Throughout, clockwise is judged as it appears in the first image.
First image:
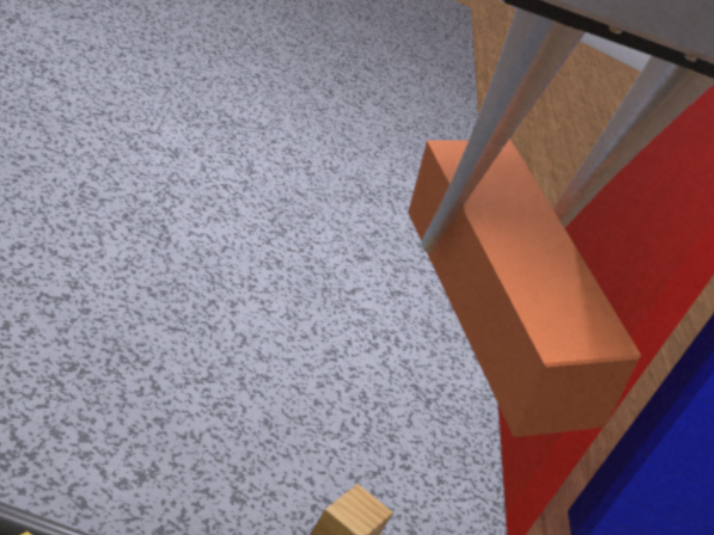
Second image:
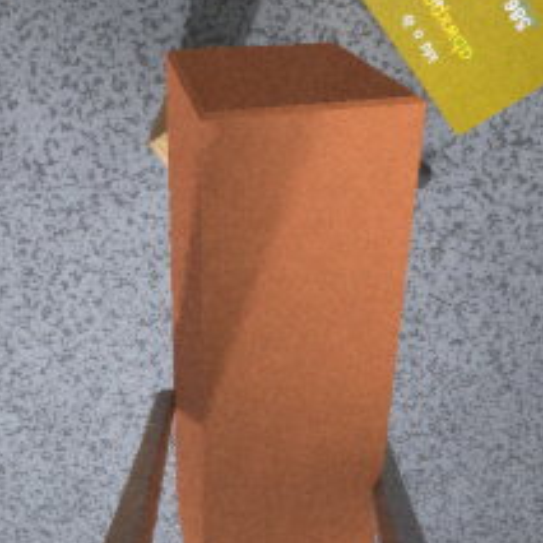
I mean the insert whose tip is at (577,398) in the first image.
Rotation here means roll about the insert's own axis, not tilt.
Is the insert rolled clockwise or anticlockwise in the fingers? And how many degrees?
17° anticlockwise
